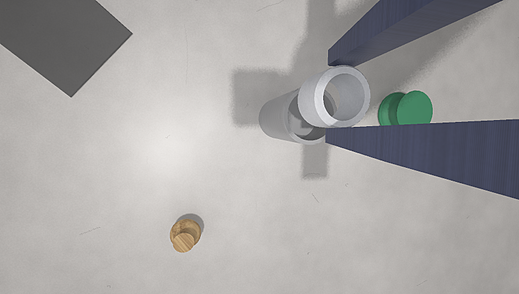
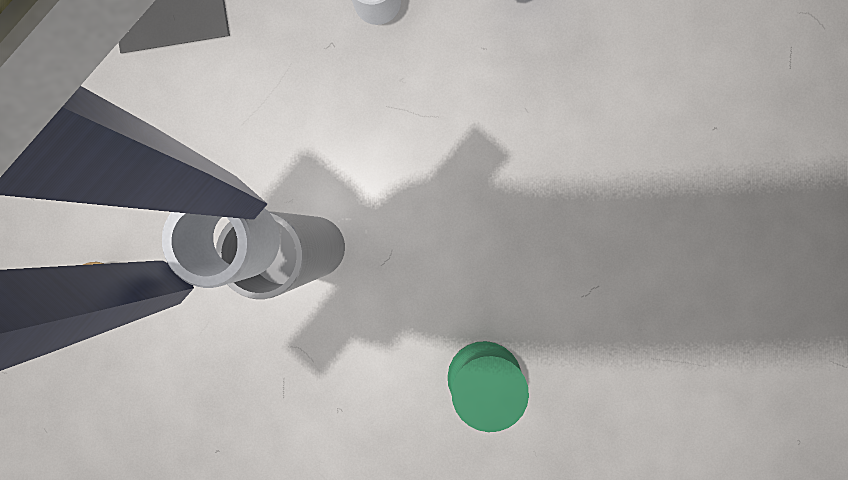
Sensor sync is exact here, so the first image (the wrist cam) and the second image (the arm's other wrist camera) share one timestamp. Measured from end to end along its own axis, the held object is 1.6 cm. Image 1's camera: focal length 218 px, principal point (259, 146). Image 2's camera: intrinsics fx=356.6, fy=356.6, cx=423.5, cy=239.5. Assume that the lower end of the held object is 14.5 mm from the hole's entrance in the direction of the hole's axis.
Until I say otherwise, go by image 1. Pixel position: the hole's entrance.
(311, 115)
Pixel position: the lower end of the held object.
(322, 100)
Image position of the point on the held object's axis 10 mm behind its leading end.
(335, 98)
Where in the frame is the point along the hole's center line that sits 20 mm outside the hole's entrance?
(333, 113)
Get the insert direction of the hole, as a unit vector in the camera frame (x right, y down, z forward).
[-0.22, -0.10, 0.97]
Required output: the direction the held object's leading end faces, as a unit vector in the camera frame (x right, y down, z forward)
[-0.22, -0.14, 0.97]
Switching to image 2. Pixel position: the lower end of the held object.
(241, 238)
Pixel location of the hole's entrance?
(258, 255)
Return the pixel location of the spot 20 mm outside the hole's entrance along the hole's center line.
(223, 260)
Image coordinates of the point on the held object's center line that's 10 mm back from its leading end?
(219, 240)
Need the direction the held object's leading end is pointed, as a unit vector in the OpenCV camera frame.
[0.05, -0.06, 1.00]
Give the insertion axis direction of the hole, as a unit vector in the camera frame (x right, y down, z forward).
[0.03, -0.03, 1.00]
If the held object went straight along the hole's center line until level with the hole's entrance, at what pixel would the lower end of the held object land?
(265, 237)
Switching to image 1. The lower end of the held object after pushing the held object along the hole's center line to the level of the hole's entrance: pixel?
(307, 103)
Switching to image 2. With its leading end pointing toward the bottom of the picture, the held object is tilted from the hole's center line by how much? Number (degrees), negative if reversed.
-2
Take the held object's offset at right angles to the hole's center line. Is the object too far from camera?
No
